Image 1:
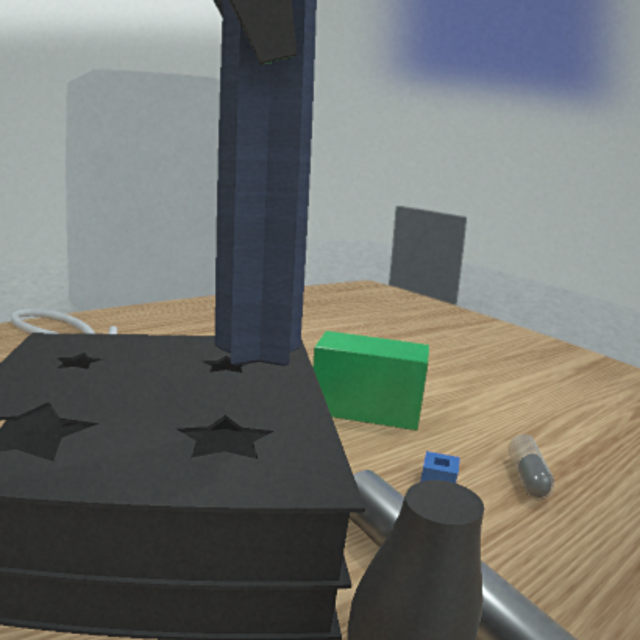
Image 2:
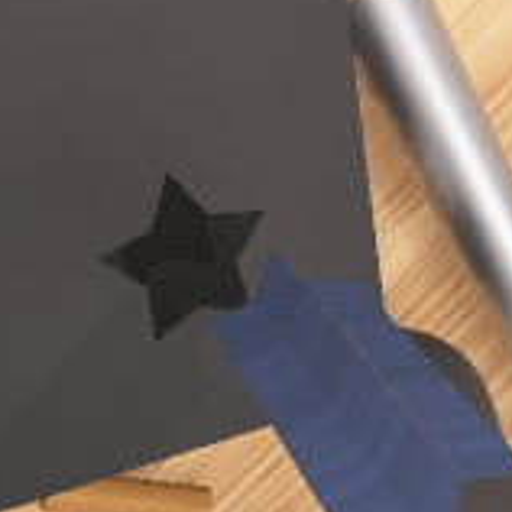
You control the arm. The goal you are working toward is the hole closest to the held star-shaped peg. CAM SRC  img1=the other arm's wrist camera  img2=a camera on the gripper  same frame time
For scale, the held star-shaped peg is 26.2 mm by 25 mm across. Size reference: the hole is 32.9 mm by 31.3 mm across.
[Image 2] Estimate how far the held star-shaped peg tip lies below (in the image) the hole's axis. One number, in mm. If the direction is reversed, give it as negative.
1.2

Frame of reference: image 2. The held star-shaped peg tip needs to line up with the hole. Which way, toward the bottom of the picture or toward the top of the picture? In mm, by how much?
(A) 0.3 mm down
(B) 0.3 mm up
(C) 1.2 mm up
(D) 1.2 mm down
C
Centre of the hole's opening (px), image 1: [224, 437]
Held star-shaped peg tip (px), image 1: [258, 354]
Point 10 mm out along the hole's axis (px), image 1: [225, 409]
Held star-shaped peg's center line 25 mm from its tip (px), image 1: [261, 272]
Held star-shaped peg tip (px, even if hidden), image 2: [284, 320]
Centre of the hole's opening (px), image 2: [188, 261]
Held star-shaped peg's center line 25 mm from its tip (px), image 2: [332, 384]
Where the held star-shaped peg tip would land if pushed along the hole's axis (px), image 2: [238, 261]
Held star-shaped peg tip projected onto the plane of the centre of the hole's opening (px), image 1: [254, 442]

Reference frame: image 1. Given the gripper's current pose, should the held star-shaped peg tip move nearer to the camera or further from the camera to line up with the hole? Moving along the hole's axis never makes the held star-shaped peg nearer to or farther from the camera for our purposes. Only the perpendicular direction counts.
Further

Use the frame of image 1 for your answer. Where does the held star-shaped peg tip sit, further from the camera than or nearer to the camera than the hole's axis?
Nearer
